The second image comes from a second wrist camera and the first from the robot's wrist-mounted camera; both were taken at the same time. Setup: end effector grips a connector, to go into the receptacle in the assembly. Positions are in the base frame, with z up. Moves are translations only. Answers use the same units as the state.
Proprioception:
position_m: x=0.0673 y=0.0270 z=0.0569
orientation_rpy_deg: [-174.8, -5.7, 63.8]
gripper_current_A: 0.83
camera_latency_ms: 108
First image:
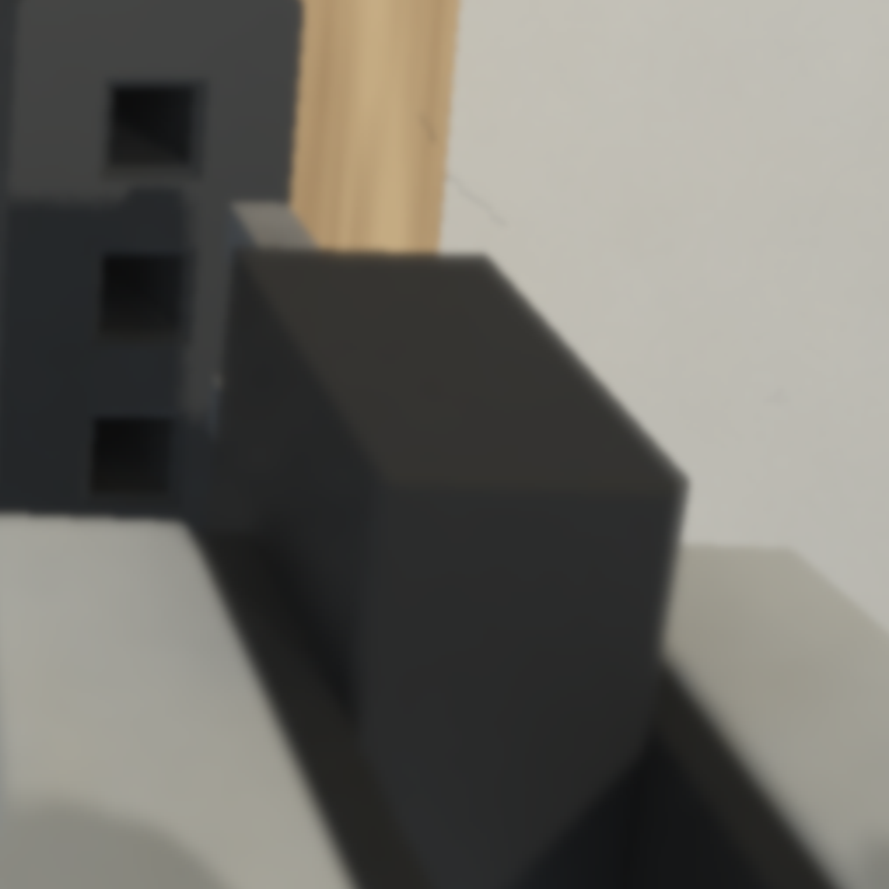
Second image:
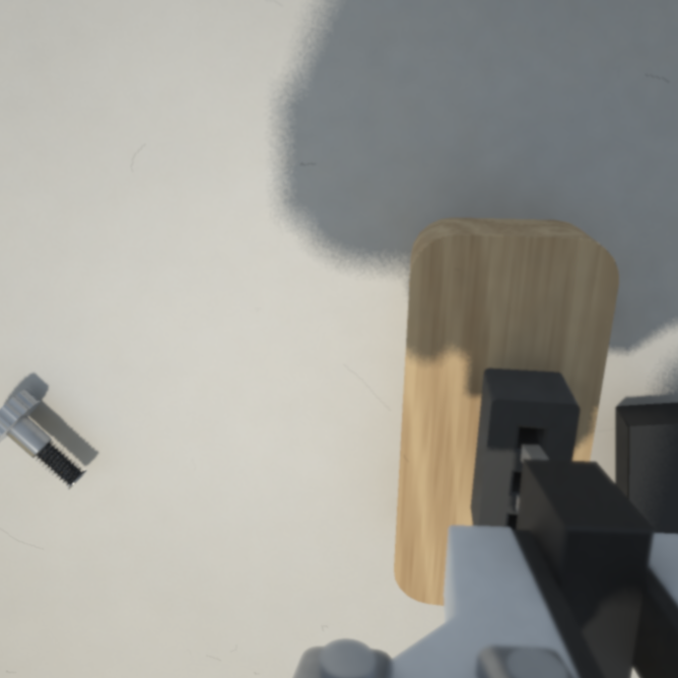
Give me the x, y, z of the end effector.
x=0.0673 y=0.0270 z=0.0569

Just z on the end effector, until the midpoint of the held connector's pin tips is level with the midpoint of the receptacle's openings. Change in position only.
x=0.0000 y=0.0000 z=-0.0083
